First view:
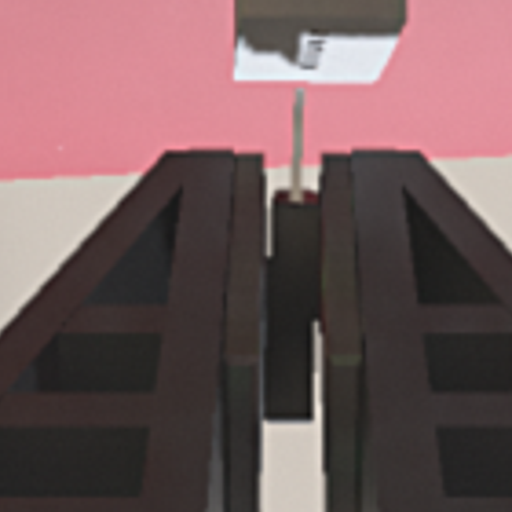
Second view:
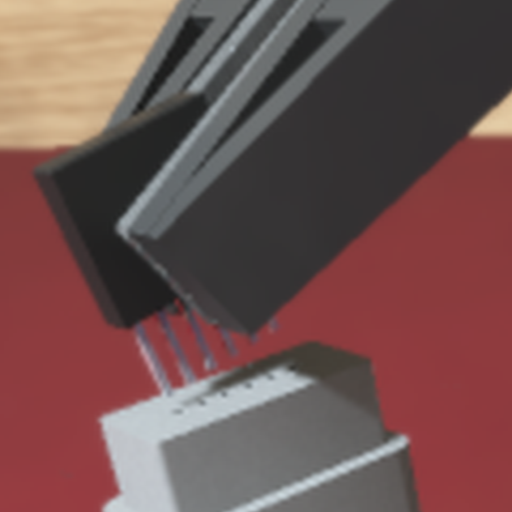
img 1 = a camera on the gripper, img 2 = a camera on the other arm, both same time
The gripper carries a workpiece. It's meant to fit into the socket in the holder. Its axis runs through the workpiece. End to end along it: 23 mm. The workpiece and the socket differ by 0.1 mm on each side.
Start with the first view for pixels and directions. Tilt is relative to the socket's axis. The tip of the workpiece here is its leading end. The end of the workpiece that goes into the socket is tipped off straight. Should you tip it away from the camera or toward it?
away

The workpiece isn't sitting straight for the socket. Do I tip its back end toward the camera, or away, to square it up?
Toward

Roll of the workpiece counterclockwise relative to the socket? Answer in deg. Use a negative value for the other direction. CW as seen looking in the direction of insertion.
3

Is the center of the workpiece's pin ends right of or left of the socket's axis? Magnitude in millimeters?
Left, 1.1 mm

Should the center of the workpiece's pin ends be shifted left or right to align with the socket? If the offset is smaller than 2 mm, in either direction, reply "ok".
ok
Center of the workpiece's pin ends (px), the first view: (299, 88)
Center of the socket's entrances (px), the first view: (314, 51)
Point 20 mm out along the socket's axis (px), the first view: (314, 328)
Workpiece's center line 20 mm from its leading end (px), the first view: (289, 362)
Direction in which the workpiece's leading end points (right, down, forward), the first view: [0.03, -1.00, -0.04]
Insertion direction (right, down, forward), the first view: [0.00, -0.99, 0.14]
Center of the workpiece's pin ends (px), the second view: (222, 361)
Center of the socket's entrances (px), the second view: (237, 388)
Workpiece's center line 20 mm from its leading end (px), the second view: (132, 161)
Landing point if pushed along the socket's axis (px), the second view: (229, 387)
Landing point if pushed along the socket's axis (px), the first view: (299, 52)
